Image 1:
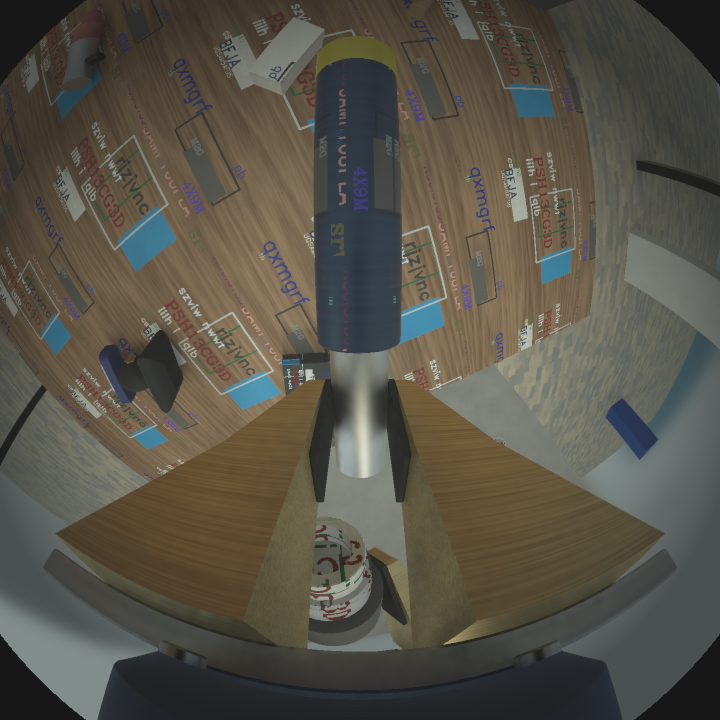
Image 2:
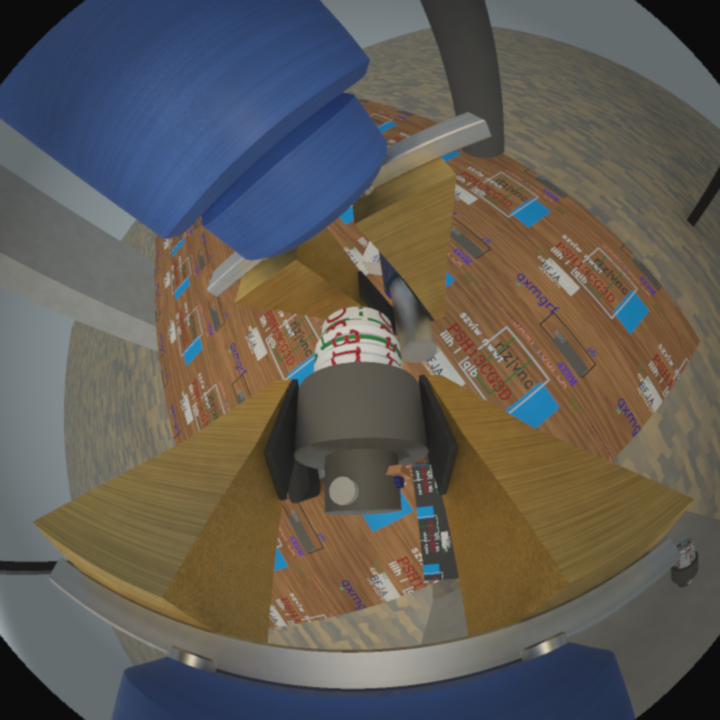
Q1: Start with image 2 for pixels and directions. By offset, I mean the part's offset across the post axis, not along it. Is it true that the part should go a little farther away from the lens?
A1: Yes

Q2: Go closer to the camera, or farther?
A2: Farther.

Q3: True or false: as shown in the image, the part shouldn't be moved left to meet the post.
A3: True

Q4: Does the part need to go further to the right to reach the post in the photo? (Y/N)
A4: Y

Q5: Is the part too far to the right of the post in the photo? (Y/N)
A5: N
